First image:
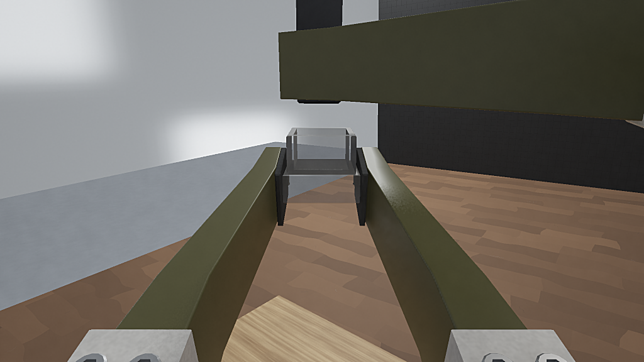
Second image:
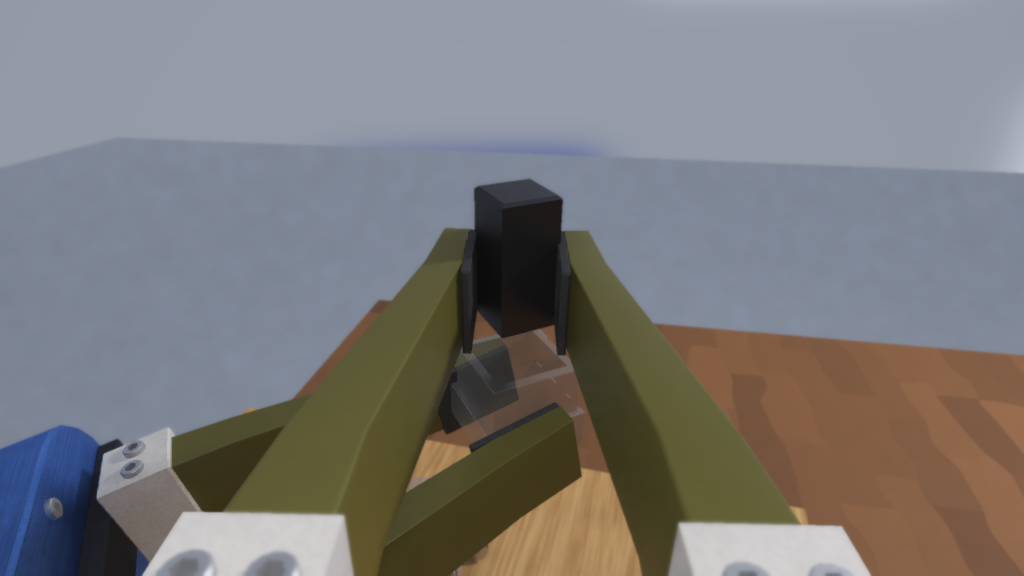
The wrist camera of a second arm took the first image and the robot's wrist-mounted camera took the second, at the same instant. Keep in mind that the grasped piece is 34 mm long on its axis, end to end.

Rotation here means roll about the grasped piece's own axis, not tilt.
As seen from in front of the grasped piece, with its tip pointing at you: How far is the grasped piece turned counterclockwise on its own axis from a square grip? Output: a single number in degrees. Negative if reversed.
-27.4

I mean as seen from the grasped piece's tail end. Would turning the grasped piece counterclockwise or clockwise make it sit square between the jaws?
clockwise

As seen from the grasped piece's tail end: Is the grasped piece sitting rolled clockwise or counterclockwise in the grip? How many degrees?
counterclockwise, 27.4°
